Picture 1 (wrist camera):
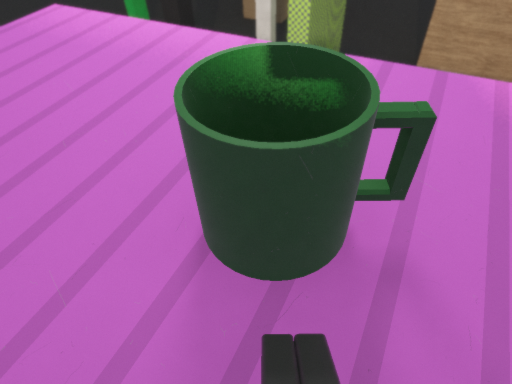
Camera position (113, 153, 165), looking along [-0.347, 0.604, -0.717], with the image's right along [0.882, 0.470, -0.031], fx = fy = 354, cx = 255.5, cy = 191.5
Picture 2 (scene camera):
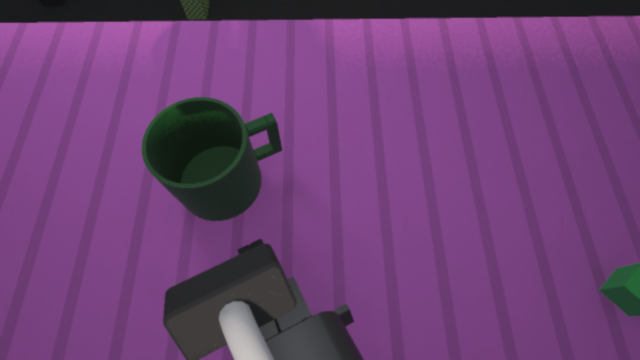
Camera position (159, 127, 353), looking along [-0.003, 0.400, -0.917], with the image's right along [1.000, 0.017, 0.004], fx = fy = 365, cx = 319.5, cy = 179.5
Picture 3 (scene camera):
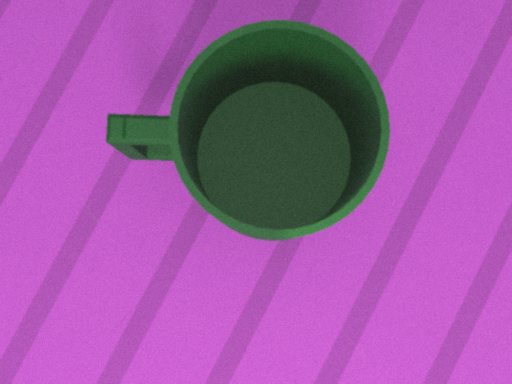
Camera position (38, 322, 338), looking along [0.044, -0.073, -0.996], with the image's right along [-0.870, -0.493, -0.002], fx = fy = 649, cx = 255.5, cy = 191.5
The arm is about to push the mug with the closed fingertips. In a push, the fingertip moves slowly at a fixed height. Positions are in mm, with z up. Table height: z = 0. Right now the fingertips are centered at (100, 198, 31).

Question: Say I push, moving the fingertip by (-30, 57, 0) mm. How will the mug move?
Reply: It slides along with almost no turn.

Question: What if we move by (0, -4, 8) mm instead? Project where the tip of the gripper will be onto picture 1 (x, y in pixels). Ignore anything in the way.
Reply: (290, 357)

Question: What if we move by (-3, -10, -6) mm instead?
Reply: (274, 382)

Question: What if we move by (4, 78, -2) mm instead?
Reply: (365, 215)

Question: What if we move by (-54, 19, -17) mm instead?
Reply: (204, 278)
